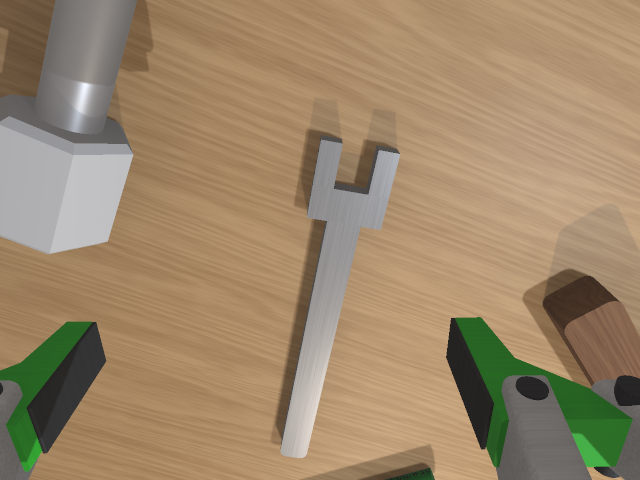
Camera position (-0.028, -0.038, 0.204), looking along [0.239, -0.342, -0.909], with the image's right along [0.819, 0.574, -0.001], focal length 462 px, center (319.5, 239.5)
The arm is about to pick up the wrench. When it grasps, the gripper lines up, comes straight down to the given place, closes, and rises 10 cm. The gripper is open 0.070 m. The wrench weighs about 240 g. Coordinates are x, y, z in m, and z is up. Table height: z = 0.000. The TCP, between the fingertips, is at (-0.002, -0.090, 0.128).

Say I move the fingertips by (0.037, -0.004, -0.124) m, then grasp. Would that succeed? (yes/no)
yes

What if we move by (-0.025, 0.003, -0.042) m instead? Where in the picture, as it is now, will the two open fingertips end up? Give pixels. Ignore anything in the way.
(87, 196) and (346, 192)

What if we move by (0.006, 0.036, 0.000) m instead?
(214, 220) and (608, 215)

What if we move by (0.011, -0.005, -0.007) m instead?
(151, 358) and (463, 355)

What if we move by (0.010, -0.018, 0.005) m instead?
(102, 434) and (434, 431)

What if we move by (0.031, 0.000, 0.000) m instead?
(234, 408) and (555, 405)

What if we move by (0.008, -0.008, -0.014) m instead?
(142, 343) and (434, 340)

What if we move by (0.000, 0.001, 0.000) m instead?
(103, 338) and (451, 334)
